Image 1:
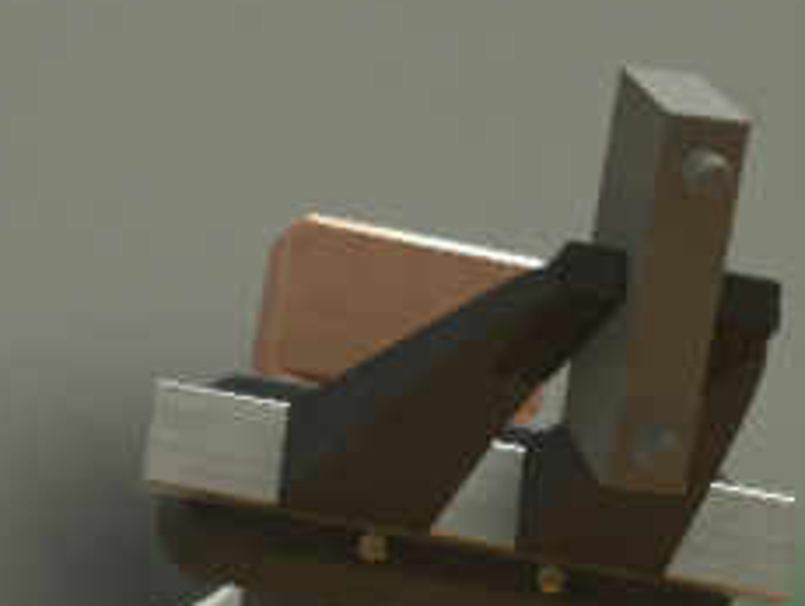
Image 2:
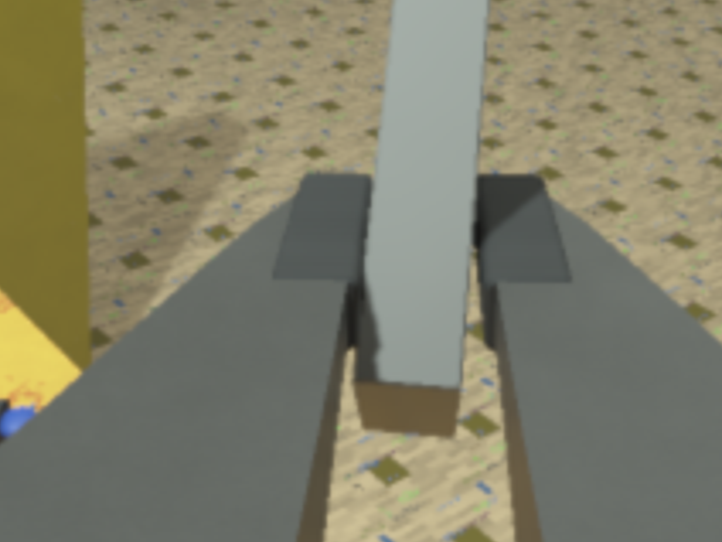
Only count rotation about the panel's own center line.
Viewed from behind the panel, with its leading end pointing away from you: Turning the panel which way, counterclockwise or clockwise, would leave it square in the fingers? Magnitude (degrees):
5° counterclockwise
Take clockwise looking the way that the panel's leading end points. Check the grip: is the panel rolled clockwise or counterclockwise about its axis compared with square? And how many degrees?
5° clockwise
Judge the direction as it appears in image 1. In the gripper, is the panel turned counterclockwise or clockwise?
Counterclockwise
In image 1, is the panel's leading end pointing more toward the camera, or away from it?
Toward
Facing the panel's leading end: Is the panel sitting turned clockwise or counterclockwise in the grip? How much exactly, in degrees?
5° counterclockwise
